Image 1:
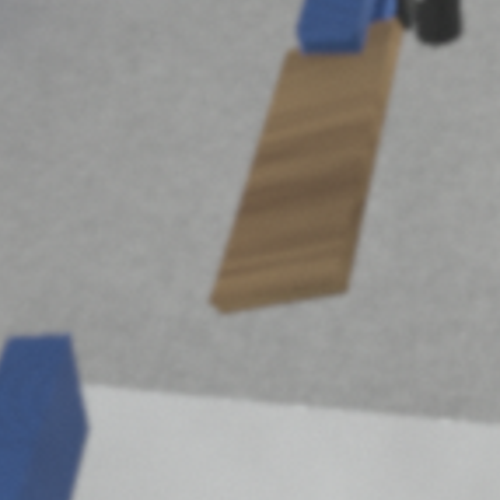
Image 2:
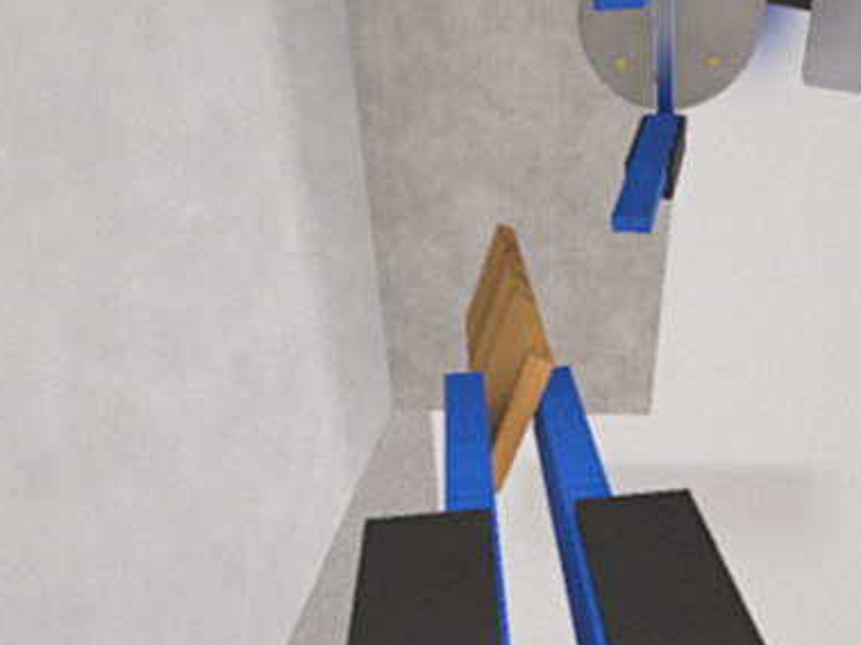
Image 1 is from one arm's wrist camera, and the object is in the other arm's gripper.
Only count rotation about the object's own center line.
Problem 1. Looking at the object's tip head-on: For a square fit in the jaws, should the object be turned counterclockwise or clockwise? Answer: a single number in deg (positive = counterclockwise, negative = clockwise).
-20
